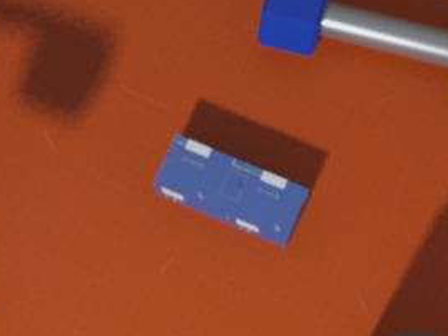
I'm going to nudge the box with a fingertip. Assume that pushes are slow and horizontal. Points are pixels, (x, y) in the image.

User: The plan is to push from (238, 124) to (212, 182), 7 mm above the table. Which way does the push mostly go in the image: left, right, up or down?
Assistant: down

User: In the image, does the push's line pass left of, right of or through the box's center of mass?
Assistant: Left of it

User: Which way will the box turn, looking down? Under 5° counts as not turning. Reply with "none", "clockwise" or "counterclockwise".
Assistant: counterclockwise
